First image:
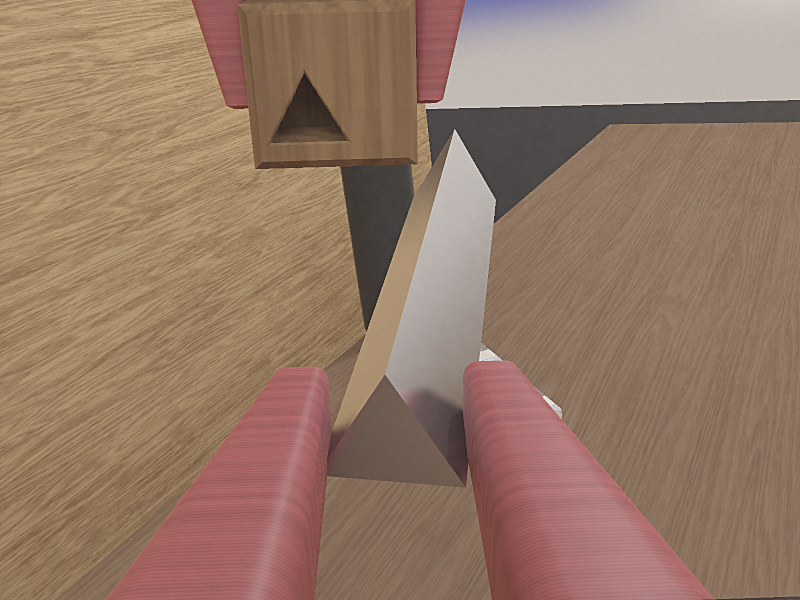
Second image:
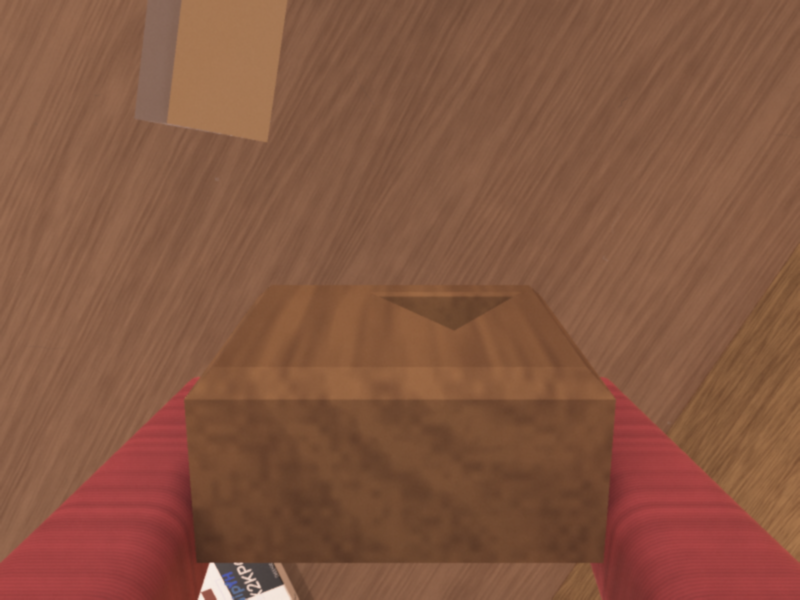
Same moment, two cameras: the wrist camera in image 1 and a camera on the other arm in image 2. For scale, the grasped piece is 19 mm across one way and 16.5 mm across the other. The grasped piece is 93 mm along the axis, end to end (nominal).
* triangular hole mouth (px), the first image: (307, 119)
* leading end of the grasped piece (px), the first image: (454, 176)
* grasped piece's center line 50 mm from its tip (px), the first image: (429, 281)
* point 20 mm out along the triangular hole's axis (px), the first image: (299, 138)
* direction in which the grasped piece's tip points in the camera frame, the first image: [0.15, -0.50, 0.86]
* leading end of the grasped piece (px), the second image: (190, 128)
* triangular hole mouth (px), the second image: (447, 303)
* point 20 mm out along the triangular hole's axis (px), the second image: (450, 147)
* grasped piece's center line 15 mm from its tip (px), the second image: (205, 13)
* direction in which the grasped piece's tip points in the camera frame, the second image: [-0.17, 0.97, 0.16]
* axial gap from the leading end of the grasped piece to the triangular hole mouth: 22.0 mm
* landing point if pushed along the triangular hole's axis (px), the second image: (201, 286)
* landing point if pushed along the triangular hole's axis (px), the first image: (446, 152)
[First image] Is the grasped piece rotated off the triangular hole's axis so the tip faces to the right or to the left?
right
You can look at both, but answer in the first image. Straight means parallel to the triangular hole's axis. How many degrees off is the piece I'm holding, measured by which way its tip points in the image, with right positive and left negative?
9.7°
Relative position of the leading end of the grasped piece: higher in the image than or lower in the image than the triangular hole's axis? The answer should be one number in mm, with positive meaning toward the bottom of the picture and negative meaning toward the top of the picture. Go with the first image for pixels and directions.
8.4
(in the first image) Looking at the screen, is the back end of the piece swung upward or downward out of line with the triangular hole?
downward
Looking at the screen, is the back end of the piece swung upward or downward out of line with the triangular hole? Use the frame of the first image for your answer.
downward
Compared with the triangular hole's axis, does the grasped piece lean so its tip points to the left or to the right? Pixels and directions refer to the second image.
left
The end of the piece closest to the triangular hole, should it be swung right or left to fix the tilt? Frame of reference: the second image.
It should be swung right.
